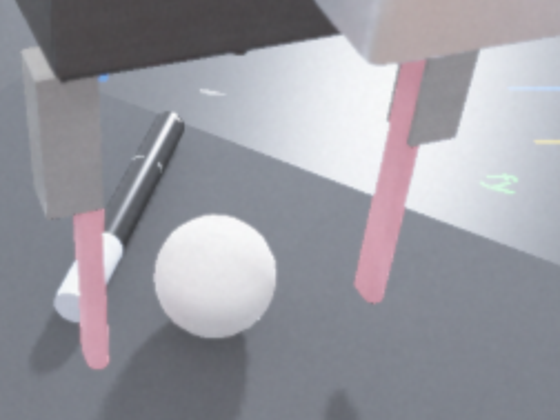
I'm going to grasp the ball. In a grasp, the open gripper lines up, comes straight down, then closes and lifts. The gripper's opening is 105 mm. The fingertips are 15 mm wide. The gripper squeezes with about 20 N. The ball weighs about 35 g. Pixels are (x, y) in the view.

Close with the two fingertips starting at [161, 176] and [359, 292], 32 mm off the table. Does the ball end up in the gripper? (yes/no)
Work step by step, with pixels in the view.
Way in: clear.
The fingers overlap it by 8 mm from their tips.
They only catch its edge, so the first finger pushes it aside.
Answer: no
